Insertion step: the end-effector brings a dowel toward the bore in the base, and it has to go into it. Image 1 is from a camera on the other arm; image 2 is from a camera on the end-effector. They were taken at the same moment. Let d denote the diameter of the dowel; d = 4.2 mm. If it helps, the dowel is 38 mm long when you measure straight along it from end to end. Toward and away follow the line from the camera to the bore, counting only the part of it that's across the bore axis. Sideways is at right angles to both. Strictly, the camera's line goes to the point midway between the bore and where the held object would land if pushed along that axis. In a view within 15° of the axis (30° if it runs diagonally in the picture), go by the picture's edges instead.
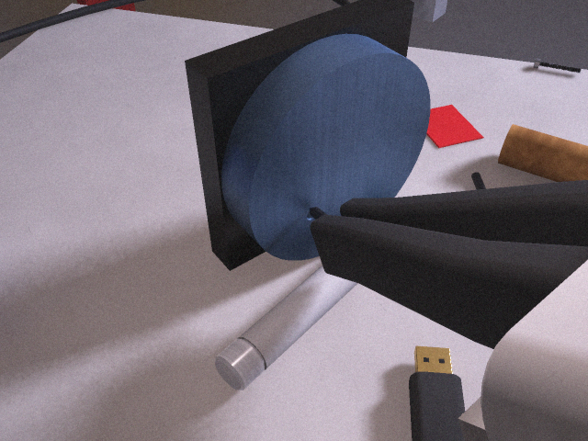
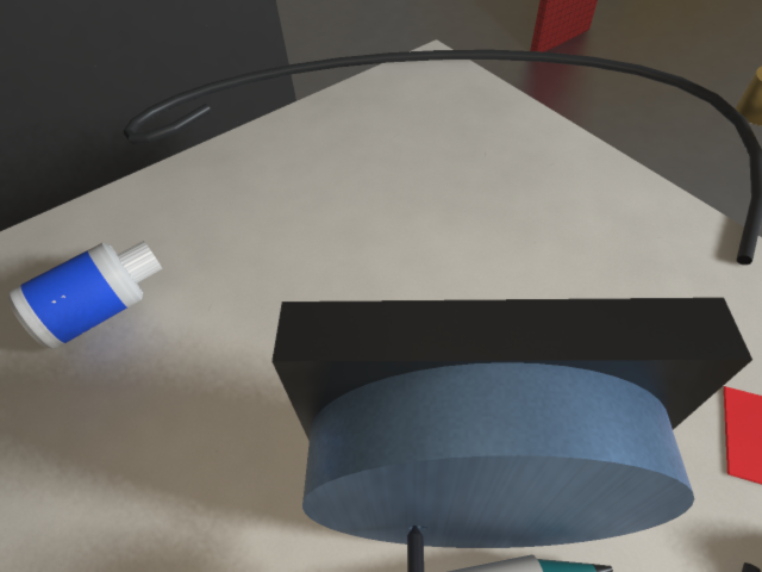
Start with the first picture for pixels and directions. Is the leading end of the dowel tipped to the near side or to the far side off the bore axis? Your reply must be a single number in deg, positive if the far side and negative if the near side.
5
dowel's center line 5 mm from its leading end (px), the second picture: [415, 546]
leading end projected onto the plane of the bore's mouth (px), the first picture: [309, 208]
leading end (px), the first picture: [310, 208]
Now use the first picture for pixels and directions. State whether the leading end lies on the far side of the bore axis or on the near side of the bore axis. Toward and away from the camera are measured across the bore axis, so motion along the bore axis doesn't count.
near side
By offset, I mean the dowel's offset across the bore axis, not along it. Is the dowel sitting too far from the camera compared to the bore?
No
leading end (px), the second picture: [414, 526]
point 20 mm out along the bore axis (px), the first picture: [346, 244]
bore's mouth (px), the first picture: [312, 214]
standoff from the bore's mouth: 0.2 mm
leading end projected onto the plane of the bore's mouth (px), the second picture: [414, 525]
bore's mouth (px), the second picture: [419, 528]
